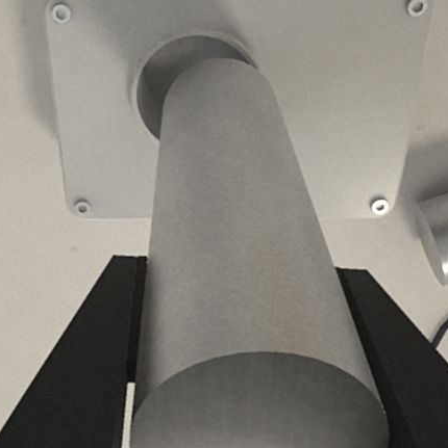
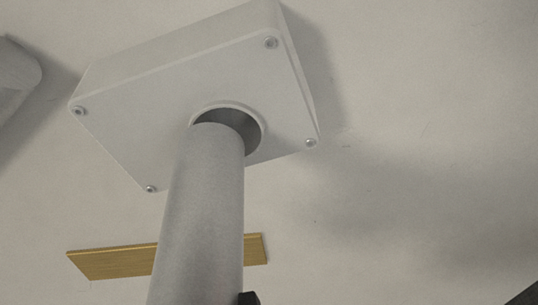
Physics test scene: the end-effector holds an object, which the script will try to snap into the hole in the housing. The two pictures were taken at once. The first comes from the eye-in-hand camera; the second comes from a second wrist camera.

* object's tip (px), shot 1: (219, 115)
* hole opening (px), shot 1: (196, 97)
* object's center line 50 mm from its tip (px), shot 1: (230, 211)
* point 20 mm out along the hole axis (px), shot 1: (197, 125)
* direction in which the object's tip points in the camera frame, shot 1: [0.04, -0.54, 0.84]
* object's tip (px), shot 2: (211, 147)
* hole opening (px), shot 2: (226, 135)
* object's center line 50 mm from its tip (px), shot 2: (201, 246)
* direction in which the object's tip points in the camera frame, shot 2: [-0.04, -0.69, 0.72]
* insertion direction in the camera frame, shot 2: [-0.04, -0.69, 0.72]
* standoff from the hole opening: 8.0 mm
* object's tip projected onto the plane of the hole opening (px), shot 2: (212, 135)
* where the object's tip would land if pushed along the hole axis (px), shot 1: (218, 104)

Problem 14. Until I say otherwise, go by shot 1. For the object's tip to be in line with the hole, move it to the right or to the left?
left

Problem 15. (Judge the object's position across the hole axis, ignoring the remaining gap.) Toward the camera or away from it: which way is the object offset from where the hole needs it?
Away

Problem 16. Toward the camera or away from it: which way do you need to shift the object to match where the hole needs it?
Toward
